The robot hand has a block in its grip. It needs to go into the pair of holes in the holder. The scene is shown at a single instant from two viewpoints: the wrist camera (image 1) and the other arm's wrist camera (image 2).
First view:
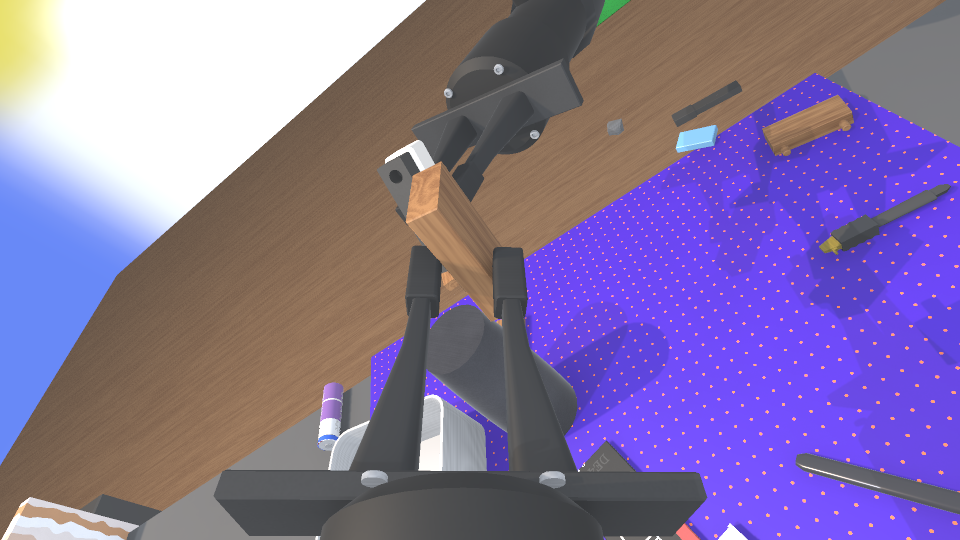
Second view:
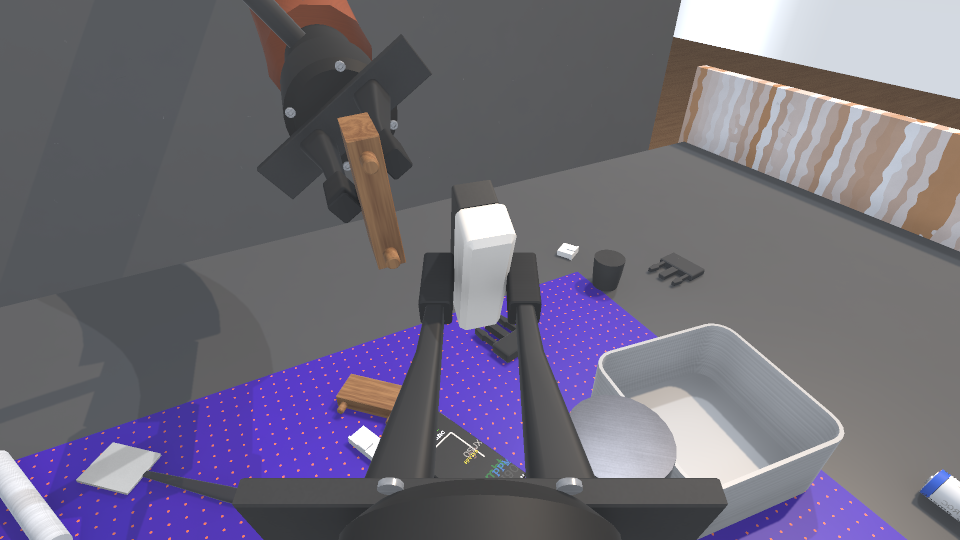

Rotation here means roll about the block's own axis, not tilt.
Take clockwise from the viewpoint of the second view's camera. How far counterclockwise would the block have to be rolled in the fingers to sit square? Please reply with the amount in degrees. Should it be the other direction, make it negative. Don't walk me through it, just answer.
+31
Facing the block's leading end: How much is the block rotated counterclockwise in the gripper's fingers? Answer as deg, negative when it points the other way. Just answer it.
-31
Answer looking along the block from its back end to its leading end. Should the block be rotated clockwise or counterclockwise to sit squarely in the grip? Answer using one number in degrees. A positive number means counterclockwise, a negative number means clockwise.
-31
